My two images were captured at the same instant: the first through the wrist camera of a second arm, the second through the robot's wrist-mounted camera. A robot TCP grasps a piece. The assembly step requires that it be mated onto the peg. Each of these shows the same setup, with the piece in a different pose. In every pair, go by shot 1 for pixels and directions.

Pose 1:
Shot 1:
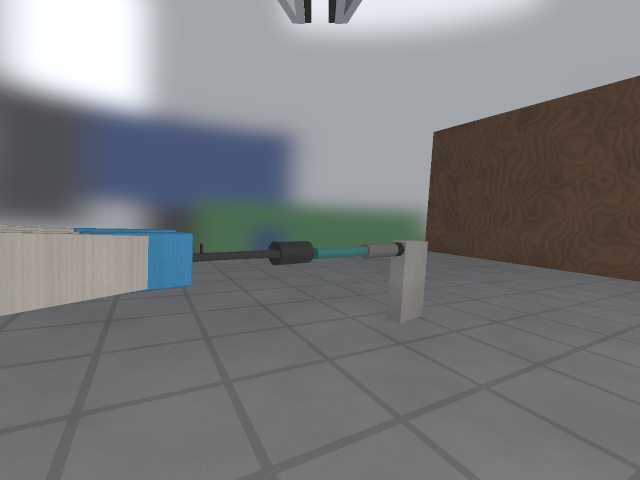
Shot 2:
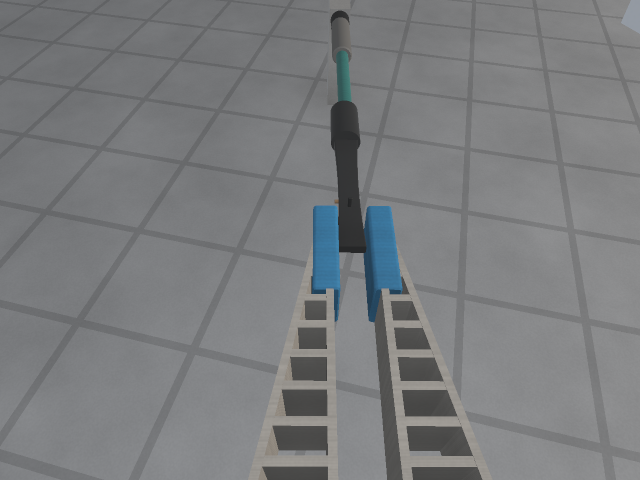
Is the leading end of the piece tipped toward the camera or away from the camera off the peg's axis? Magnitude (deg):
0.0°

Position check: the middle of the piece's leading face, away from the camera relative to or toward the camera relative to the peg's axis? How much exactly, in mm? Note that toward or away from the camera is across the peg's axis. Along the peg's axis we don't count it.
Away, 0.6 mm

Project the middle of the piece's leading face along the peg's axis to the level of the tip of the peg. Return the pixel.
(313, 251)

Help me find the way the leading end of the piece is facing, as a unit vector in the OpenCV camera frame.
[0.72, -0.01, 0.69]

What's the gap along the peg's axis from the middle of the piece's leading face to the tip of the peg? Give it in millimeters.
5.1 mm

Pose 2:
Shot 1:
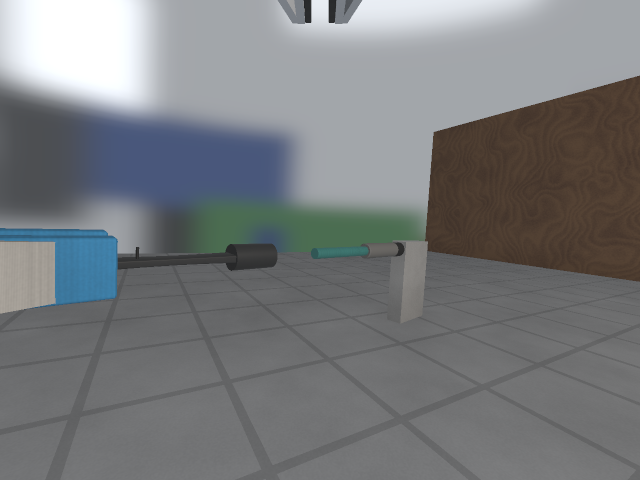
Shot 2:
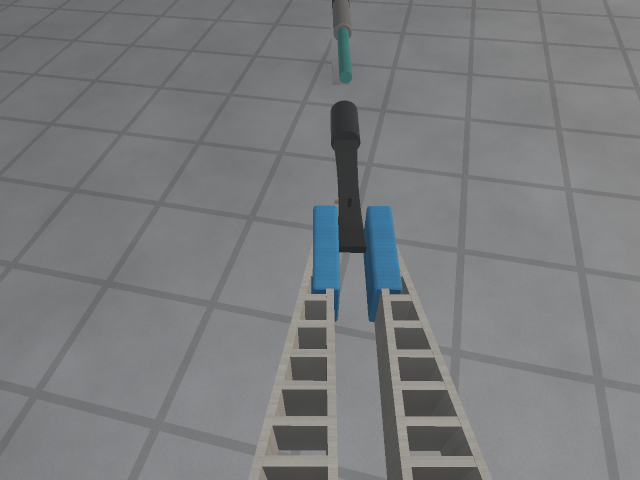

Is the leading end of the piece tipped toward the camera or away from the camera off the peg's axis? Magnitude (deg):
0.0°

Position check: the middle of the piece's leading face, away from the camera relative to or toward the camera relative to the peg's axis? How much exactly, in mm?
Away, 1.8 mm

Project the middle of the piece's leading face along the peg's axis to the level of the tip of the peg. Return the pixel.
(312, 253)

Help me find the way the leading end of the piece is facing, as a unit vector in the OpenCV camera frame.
[0.72, -0.01, 0.69]

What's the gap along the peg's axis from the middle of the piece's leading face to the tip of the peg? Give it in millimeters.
28.6 mm
